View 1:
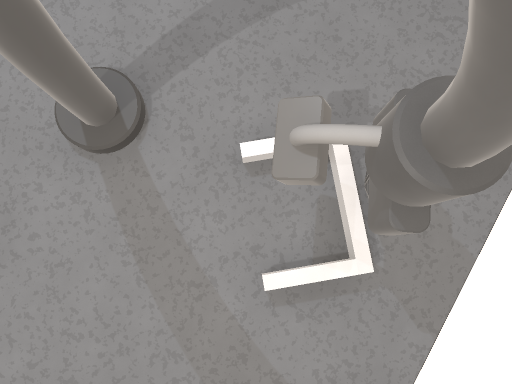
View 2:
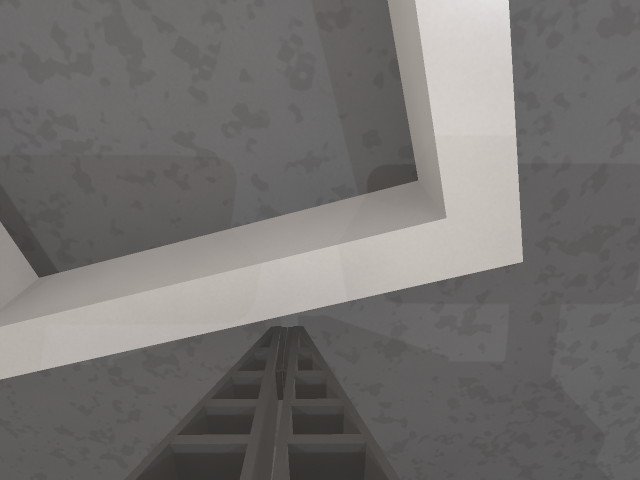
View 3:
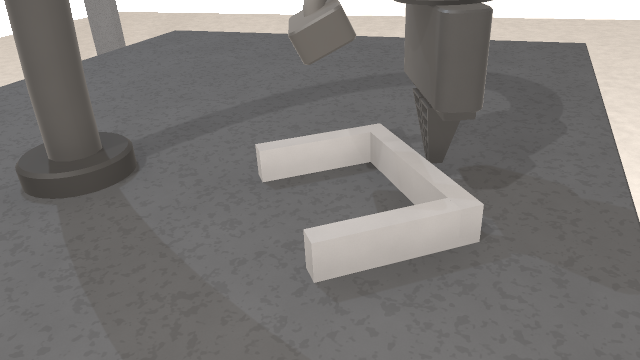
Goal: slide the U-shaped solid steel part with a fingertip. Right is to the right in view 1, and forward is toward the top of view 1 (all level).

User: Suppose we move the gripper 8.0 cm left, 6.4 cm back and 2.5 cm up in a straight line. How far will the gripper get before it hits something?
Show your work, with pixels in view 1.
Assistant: Path of the gripper's tip: [369, 183] to [293, 246]
Height above the table: 1.5 cm to 3.9 cm
After 1.0 cm, a finger hits the U-shaped solid steel part at [358, 195].
Answer: About 1.0 cm
